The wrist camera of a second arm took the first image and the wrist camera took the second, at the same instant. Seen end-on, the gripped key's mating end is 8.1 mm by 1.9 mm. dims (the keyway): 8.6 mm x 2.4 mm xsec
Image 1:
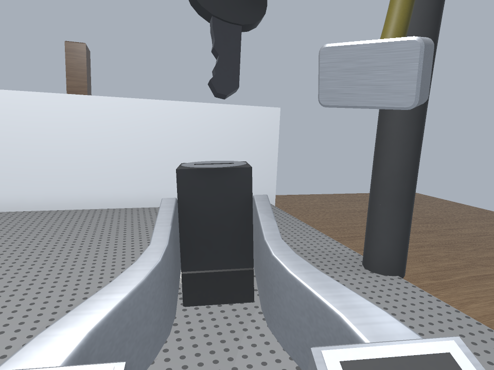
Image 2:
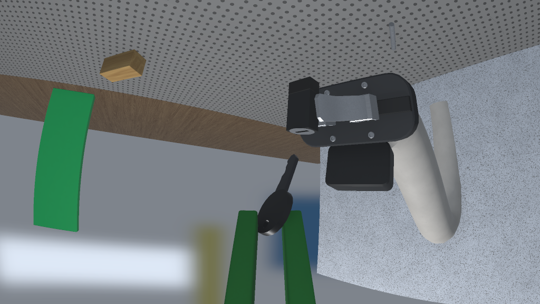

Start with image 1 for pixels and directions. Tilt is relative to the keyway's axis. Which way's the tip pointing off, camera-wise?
Toward the camera.

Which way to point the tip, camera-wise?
Away from the camera.

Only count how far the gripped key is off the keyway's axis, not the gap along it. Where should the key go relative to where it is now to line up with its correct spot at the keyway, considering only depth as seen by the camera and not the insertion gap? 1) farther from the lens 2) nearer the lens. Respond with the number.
2

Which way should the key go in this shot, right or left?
It should go left.

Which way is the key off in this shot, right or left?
It's off to the right.

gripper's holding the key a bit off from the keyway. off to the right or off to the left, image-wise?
to the right

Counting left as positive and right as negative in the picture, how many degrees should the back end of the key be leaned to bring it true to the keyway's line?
4.9°

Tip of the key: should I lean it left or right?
Right.

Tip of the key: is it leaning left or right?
Left.
